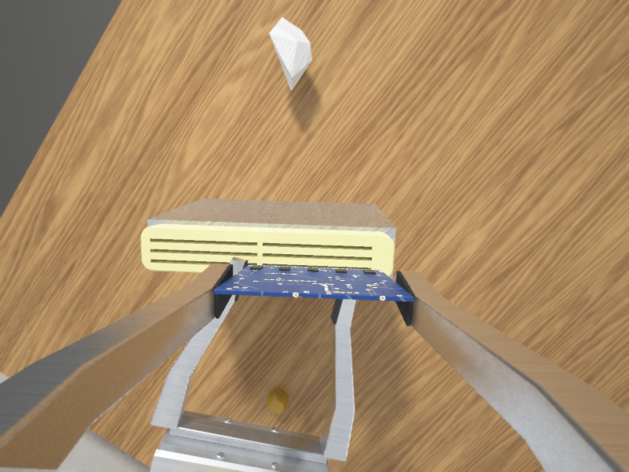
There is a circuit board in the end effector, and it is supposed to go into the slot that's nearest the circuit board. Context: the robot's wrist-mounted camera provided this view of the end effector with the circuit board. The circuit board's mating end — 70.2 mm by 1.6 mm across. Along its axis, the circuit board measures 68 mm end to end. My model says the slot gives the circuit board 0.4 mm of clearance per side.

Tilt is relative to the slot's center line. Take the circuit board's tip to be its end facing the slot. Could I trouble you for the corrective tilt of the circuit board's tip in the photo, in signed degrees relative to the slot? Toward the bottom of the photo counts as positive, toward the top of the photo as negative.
-4.4°

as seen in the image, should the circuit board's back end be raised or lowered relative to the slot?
it should be lowered.

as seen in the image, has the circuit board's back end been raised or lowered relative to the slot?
it's been raised.

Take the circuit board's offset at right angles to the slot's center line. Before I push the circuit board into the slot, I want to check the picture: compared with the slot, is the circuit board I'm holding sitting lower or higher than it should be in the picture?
higher

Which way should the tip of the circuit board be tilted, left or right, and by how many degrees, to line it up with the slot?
Right, 1.9 degrees

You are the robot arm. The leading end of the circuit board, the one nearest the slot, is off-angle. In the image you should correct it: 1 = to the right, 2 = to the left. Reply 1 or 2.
1
